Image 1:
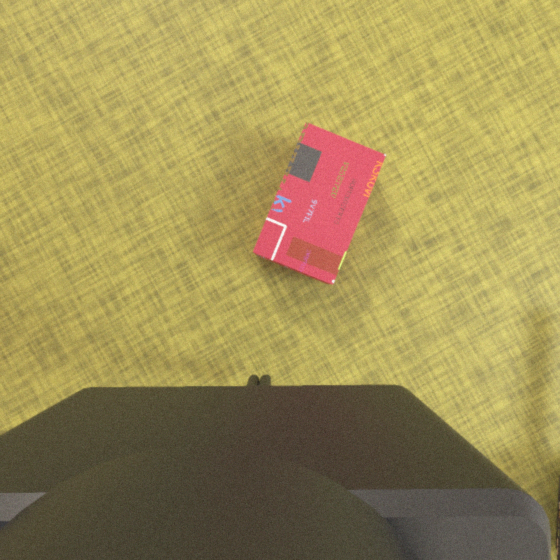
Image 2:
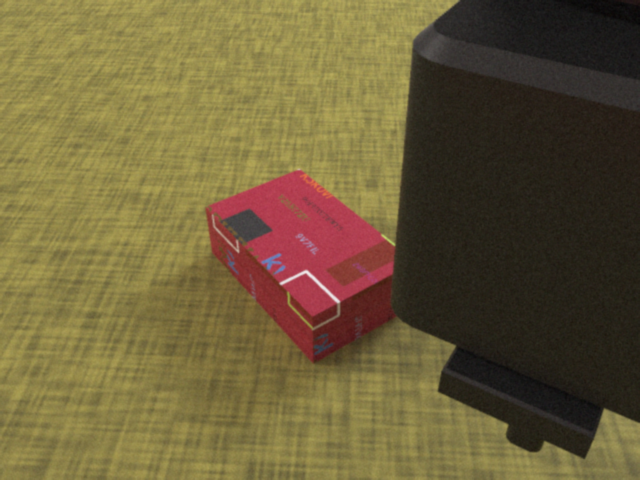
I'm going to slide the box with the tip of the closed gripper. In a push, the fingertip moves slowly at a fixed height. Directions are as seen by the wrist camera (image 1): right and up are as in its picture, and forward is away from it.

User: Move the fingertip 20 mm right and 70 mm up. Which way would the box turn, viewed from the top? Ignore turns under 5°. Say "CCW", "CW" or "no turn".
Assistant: no turn

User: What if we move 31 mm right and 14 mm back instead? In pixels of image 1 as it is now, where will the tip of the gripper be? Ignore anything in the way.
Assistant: (326, 393)

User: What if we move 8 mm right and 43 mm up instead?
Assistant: (275, 296)

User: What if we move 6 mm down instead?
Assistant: (259, 396)

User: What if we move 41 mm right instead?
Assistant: (342, 383)
